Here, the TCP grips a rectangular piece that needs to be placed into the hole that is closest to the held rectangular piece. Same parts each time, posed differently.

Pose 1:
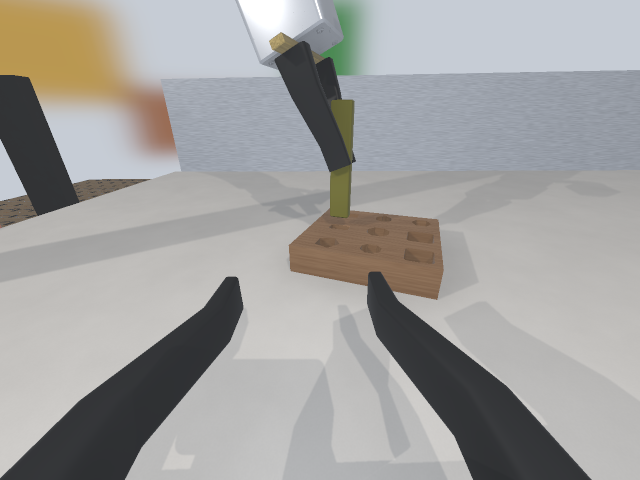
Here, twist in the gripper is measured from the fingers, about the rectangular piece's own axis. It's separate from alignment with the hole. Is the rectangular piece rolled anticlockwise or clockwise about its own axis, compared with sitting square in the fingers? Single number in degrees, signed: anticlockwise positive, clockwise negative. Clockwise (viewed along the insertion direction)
0.0
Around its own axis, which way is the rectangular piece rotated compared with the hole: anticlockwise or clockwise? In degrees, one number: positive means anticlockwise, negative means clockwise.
0.0
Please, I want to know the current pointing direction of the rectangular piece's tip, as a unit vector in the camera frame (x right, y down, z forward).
[0.01, 0.91, 0.42]

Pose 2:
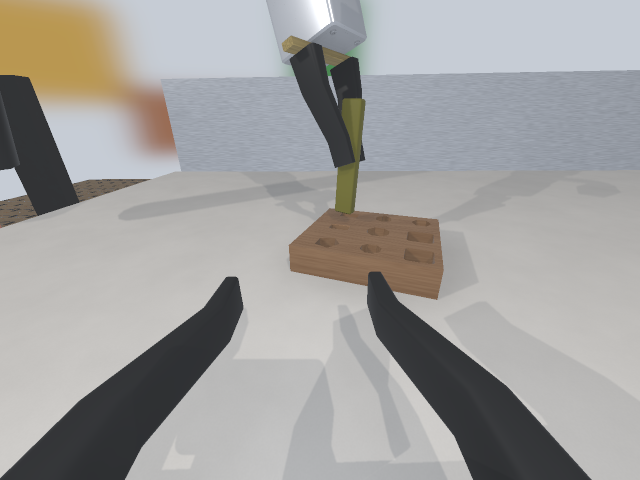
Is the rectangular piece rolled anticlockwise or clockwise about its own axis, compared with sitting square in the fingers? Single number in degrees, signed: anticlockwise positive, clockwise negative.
5.7
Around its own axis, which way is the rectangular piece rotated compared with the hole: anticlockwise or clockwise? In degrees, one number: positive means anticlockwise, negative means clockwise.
-11.6
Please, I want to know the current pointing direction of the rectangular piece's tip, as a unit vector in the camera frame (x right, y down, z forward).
[-0.04, 0.90, 0.43]
